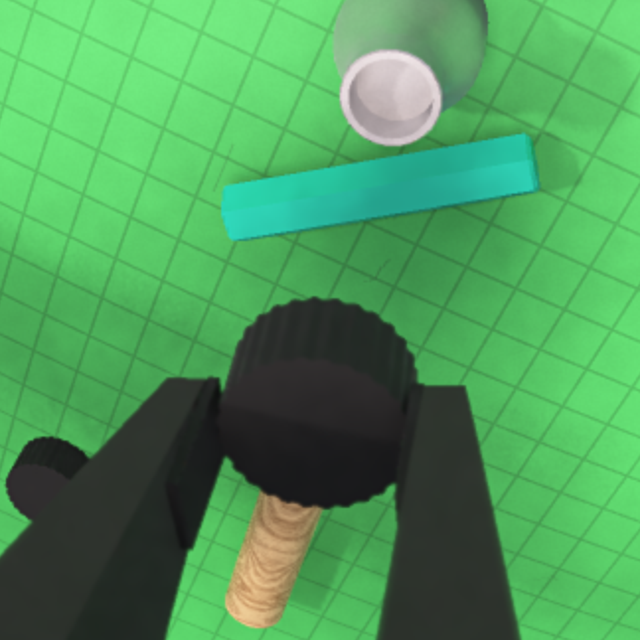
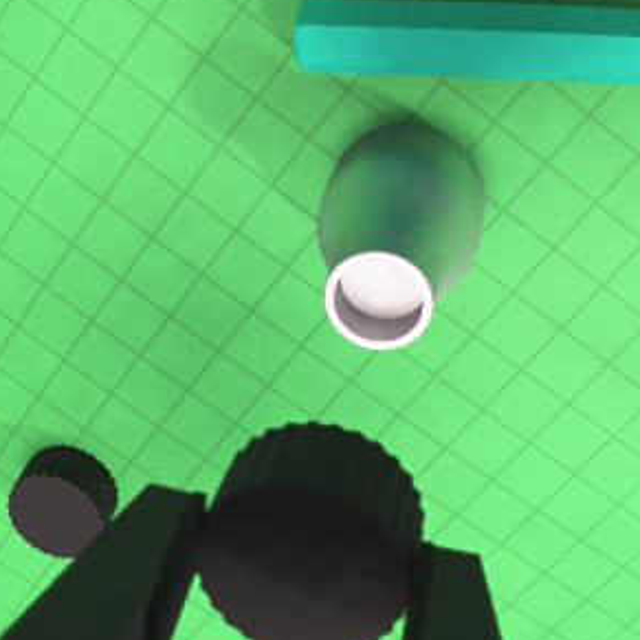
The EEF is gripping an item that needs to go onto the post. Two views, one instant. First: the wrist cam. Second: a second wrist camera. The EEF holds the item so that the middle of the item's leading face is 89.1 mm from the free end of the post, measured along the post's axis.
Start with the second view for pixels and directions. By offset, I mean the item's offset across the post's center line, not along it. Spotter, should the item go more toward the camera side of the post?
No

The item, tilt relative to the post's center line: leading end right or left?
right

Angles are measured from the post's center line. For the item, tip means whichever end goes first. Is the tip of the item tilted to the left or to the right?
The tip is tilted to the right.
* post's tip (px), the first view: (390, 99)
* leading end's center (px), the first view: (325, 374)
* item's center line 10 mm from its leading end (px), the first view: (318, 413)
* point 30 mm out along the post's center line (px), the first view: (372, 153)
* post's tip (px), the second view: (378, 302)
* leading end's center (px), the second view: (322, 510)
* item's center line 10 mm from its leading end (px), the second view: (308, 550)
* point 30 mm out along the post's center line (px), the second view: (358, 374)
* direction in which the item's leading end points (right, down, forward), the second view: [0.04, -0.36, 0.93]
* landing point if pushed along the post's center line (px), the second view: (392, 250)
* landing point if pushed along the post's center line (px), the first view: (389, 149)

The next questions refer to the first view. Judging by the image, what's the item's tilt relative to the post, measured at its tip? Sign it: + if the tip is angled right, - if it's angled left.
-3.2°

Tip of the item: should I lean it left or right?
Right.
